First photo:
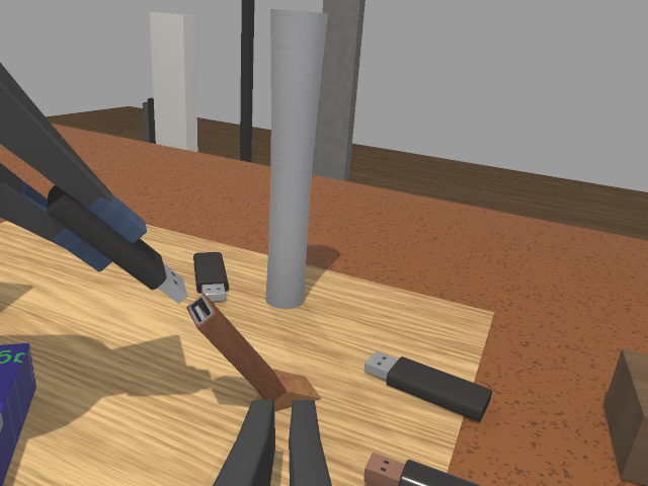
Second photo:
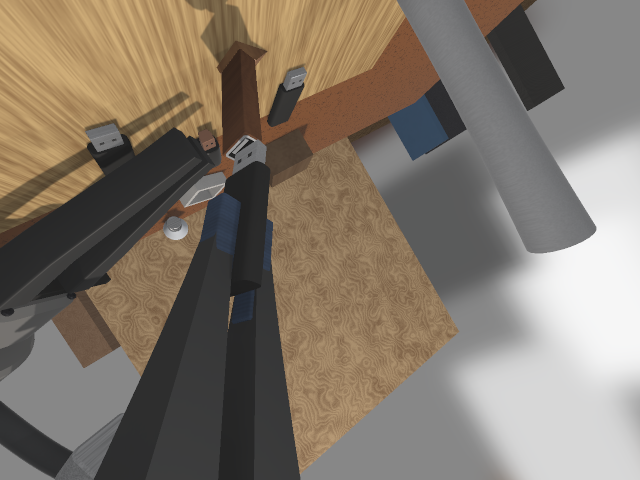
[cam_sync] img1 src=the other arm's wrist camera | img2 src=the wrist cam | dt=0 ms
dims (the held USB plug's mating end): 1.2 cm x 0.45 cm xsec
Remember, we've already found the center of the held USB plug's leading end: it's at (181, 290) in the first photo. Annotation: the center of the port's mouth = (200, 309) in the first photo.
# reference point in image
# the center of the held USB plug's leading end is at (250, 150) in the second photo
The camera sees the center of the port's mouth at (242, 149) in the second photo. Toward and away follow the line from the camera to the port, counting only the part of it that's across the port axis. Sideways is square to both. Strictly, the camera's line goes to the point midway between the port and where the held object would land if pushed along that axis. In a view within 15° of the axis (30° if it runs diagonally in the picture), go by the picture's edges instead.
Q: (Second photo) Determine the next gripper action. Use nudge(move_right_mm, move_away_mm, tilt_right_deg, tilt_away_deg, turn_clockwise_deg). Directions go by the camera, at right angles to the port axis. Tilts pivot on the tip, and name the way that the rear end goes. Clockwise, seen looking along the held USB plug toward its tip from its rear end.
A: nudge(-3.2, 6.7, 8, 3, -8)
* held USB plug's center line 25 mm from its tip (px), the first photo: (128, 250)
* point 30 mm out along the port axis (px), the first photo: (147, 252)
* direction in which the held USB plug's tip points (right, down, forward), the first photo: [0.53, 0.59, 0.61]
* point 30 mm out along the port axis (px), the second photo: (245, 214)
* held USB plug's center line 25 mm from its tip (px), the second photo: (243, 205)
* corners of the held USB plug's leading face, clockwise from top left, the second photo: (235, 154), (257, 138), (267, 146), (244, 161)
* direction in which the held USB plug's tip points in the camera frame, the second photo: [-0.03, -0.87, 0.49]
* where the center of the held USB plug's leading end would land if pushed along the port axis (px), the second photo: (249, 136)
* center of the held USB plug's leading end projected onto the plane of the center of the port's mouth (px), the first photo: (192, 302)
